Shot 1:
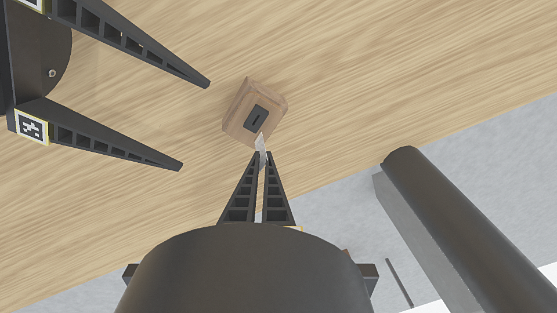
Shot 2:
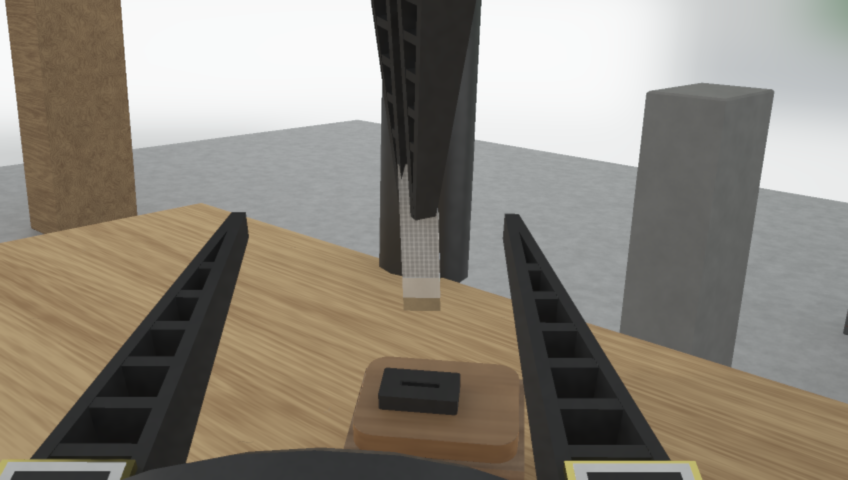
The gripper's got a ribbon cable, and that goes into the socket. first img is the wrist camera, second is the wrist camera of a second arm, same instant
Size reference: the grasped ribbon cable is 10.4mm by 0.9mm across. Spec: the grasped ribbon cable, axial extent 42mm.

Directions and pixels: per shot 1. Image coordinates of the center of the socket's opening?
(255, 120)
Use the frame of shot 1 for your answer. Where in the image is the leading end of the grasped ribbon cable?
(257, 134)
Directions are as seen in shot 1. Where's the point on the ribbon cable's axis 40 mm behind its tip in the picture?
(263, 164)
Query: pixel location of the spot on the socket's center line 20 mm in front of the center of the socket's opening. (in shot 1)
(254, 130)
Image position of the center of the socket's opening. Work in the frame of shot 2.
(420, 384)
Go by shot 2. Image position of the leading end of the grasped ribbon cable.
(422, 310)
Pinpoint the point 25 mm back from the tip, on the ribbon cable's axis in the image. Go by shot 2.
(419, 226)
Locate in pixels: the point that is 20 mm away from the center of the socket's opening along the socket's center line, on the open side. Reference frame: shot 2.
(420, 326)
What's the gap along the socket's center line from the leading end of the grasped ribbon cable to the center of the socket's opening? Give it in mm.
23.2 mm
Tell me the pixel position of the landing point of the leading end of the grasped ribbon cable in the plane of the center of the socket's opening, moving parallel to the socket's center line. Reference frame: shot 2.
(421, 376)
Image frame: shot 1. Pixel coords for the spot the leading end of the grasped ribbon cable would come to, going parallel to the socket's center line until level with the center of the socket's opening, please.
(259, 122)
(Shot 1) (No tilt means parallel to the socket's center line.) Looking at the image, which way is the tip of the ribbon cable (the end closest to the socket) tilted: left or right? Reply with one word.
left
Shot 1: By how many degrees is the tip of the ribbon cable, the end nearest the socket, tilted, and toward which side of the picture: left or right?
9° to the left
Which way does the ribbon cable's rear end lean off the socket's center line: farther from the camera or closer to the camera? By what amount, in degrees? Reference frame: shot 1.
0°
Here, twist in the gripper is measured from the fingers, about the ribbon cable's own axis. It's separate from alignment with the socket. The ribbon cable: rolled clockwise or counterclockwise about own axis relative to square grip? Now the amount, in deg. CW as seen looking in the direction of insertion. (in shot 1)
clockwise, 31°
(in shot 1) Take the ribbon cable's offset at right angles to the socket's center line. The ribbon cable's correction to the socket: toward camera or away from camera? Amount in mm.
Toward camera, 1.3 mm.
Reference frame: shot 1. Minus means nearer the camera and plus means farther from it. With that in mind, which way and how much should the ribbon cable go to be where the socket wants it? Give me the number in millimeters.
-1.3 mm
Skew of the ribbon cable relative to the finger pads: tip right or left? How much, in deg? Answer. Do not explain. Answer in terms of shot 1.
left, 9°
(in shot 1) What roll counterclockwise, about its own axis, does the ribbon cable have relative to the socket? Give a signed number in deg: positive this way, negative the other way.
1
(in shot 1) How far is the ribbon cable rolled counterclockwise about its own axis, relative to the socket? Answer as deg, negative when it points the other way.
1
